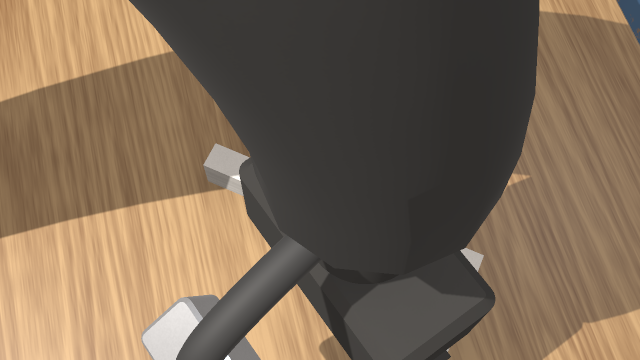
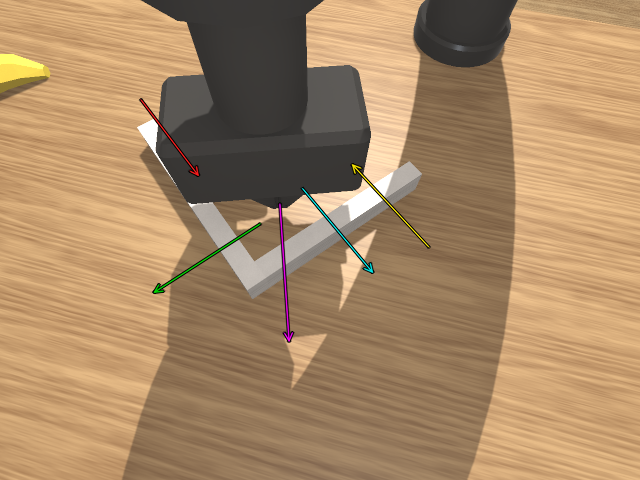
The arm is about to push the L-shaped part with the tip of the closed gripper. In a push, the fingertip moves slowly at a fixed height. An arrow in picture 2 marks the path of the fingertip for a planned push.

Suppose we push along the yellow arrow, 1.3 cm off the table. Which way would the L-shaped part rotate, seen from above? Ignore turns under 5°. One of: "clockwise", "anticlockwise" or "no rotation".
anticlockwise
